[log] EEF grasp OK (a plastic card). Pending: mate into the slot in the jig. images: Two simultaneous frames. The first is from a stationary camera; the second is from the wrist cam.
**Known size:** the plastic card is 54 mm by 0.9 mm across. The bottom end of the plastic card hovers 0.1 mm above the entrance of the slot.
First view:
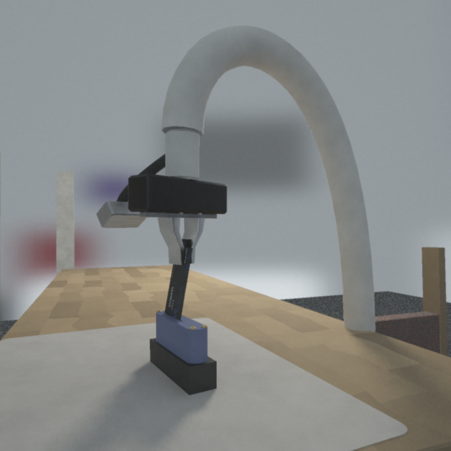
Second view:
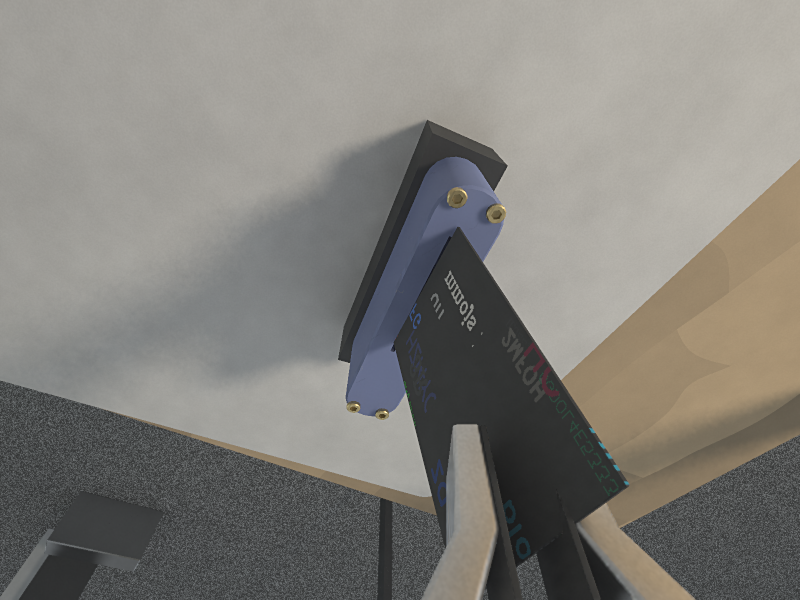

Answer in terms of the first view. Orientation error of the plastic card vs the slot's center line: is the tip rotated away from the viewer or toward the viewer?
Toward
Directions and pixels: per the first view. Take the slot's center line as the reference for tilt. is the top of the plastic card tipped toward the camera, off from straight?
no
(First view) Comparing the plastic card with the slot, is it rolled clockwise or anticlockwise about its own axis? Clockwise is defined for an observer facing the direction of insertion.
Clockwise
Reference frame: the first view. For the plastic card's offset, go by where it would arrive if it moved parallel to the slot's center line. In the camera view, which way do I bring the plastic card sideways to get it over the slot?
To the right
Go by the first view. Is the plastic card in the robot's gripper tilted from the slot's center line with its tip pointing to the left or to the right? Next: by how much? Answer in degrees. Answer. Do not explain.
Left, 10.4°
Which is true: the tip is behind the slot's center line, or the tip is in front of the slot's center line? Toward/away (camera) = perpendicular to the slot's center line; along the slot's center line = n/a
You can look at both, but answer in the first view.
Behind
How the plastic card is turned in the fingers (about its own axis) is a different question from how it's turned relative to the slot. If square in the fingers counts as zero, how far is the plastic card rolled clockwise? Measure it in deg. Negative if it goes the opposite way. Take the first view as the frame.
24.3
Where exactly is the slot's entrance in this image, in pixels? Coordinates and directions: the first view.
[173, 317]
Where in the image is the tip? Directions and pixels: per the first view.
[172, 316]
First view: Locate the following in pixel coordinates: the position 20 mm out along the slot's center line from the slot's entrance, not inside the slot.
[173, 300]
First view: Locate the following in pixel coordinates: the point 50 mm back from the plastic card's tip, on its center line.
[179, 276]
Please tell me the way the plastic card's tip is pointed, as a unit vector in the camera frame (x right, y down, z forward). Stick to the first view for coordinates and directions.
[-0.16, 0.98, -0.12]
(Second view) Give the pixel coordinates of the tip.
[423, 290]
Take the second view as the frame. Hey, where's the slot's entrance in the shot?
[418, 300]
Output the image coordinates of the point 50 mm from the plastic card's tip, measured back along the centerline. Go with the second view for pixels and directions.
[467, 403]
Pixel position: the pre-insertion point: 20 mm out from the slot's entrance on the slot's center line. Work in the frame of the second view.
[422, 334]
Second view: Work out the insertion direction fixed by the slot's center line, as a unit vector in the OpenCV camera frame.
[-0.01, -0.56, 0.83]
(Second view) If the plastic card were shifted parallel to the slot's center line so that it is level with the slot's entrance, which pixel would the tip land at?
[423, 289]
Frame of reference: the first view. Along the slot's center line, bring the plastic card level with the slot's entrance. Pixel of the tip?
[172, 316]
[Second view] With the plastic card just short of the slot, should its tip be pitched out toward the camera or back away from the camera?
Back away from the camera
